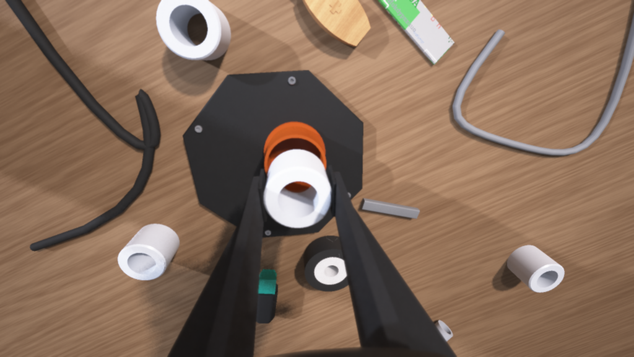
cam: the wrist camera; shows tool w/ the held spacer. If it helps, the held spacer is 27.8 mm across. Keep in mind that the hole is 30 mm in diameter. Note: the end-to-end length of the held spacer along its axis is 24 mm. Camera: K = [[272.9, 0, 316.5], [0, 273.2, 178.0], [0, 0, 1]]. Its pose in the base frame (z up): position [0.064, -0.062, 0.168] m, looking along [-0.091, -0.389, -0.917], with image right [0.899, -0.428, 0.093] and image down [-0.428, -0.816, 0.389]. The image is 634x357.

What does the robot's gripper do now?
It's lined up and straight, so slide it straight in.
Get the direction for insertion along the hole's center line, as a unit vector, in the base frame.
[0.00, 0.00, -1.00]
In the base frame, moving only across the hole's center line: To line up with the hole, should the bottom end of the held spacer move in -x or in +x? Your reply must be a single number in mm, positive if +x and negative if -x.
-0.1
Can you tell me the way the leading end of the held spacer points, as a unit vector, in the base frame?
[0.00, 0.00, -1.00]
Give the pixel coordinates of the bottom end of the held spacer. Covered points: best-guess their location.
[297, 177]
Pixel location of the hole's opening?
[295, 165]
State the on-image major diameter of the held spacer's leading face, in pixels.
58 px
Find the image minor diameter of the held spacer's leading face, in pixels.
53 px
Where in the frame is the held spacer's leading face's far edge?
[298, 202]
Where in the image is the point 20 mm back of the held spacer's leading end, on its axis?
[298, 195]
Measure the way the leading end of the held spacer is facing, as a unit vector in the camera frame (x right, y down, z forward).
[-0.09, -0.39, 0.92]
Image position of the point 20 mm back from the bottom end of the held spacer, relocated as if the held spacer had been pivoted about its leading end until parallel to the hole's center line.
[298, 195]
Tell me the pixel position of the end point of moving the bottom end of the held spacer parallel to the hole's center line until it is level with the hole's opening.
[296, 166]
